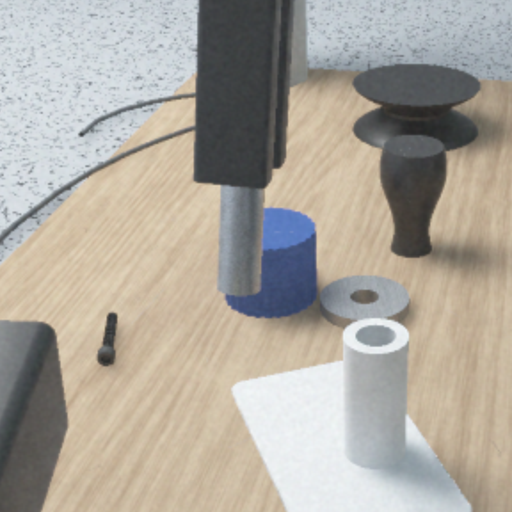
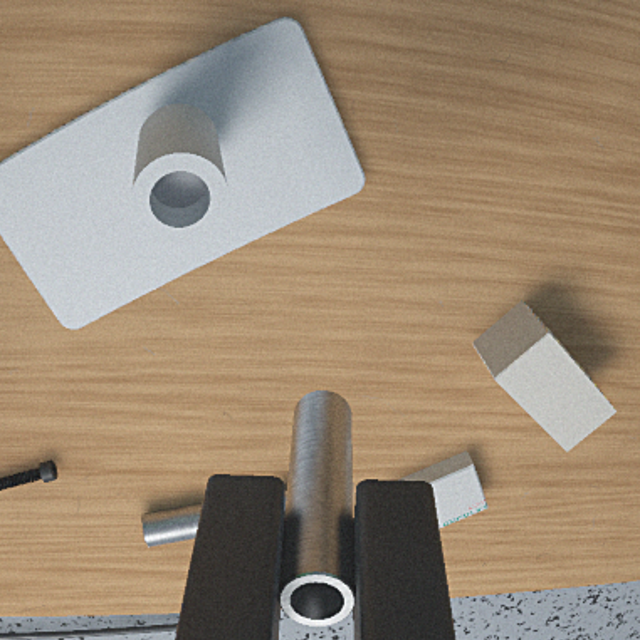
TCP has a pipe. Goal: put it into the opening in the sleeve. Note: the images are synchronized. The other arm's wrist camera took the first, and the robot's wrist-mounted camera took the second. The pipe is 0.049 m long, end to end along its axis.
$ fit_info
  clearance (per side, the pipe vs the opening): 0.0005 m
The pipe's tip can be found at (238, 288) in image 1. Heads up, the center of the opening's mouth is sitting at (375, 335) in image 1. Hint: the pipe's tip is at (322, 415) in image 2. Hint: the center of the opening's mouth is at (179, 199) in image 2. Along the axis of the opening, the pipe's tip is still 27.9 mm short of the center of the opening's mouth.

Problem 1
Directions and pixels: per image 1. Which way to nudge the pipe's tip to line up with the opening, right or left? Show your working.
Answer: Tip at (238, 288), opening at (375, 335)
Gap along the axis ≈ 27.9 mm
Pushed straight in, it lands at (244, 378)
Its miss has a component of 132.2 px left
Scale that way ≈ 3.6 px/mm
Offset = 132.2 / 3.6 = 36.7 mm
So: Right
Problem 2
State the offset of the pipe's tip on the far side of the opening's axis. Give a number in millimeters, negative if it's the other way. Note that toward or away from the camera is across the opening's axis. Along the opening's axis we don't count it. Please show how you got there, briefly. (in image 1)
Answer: Image 1: tip at (238, 288), opening at (375, 335)
Image 2: tip at (322, 415), opening at (179, 199)
Let g be the gap along the axis, d the offset away from image 1's camera, and s the offset to the right in image 1
s ≈ -36.7 mm
In image 1 it looks 11.7 mm out along the axis: 0.85 g + 0.53 d + 0.04 s = 11.7
In image 2 it looks 24.2 mm across the axis (right is positive): -0.99 d - 0.12 s = 24.2
Solving: g = 28.0 mm, d = -20.0 mm
So: -20.0
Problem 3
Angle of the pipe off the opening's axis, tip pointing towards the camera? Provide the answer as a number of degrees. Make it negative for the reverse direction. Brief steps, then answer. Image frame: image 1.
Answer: Tip at (238, 288)
20 mm back along its center line: (241, 212)
If it were straight, that would be at (233, 218)
The difference has a component of 6.7 px farther from the camera
At about 1.76 px/mm, that's 6.7 / 1.76 = 3.8 mm
Its back end leans asin(3.8 / 20) = 11° that way, so its tip points closer to the camera
So: 11
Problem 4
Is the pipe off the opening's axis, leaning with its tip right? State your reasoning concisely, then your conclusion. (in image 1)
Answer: Tip at (238, 288)
20 mm back along its center line: (241, 212)
If it were straight, that would be at (233, 218)
The difference has a component of 7.2 px right
At about 4.07 px/mm, that's 7.2 / 4.07 = 1.8 mm
Its back end leans asin(1.8 / 20) = 5° that way, so its tip points left
So: No
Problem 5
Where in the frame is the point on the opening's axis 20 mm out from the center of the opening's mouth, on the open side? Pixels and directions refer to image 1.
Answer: (376, 274)
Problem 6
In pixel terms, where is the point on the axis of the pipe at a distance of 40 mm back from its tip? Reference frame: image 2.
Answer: (318, 558)
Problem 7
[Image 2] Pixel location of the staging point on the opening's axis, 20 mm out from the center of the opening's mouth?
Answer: (181, 239)
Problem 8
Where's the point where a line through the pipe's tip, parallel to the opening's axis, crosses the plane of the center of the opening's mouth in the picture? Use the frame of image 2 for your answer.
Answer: (300, 340)
